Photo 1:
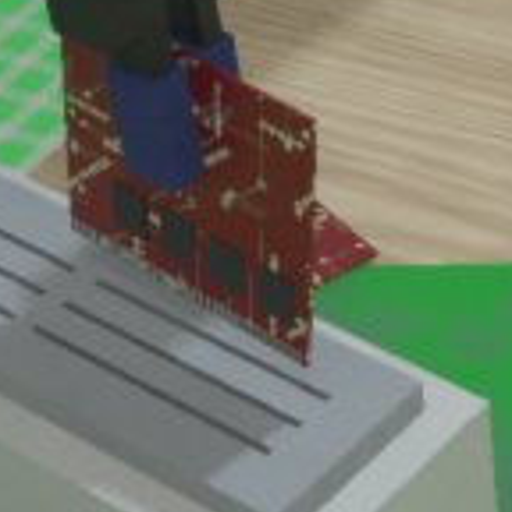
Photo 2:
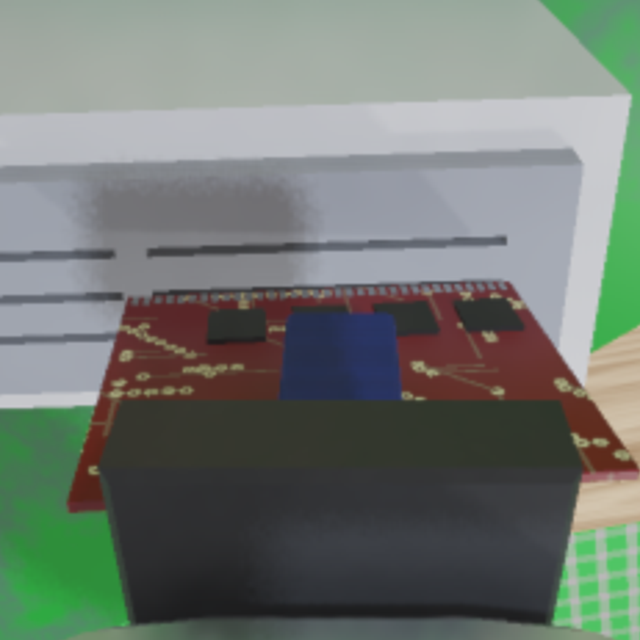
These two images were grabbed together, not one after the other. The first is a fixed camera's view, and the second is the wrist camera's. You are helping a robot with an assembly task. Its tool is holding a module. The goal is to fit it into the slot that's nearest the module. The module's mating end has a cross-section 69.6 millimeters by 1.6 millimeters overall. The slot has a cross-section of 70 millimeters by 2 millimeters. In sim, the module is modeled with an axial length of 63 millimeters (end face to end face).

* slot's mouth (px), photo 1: (208, 337)
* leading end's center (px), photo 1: (187, 295)
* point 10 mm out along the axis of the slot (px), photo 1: (201, 304)
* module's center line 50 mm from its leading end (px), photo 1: (183, 105)
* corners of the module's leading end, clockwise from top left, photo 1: (75, 232), (81, 228), (306, 362), (301, 366)
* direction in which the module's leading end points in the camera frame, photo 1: [-0.11, 0.81, 0.57]
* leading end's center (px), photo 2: (322, 292)
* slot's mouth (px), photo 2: (326, 246)
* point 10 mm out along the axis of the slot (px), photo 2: (327, 270)
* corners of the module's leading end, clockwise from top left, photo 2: (135, 296), (502, 281), (501, 289), (136, 304)
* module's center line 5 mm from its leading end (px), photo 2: (324, 303)
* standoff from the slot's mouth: 14 mm
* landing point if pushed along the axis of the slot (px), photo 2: (321, 258)
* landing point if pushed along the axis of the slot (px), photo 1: (196, 342)
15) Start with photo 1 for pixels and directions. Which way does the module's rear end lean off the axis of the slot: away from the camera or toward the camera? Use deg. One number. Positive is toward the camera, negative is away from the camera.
-1
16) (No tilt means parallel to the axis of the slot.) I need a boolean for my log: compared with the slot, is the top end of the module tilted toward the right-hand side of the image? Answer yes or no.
yes
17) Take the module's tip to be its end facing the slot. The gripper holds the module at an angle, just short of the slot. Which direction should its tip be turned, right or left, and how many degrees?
Right, 7 degrees
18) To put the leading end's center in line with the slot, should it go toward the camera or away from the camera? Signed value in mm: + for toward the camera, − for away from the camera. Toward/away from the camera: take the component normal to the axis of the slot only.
-1
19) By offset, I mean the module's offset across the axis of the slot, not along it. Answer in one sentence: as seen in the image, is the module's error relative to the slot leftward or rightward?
Its error is leftward.
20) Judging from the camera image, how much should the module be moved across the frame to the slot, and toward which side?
3 mm toward the right
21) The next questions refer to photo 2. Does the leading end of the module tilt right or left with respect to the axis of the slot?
left
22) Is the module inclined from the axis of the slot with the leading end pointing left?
yes
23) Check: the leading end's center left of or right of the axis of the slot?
left
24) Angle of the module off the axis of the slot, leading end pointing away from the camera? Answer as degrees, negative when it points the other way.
6
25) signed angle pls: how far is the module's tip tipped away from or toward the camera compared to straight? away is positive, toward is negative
+6°
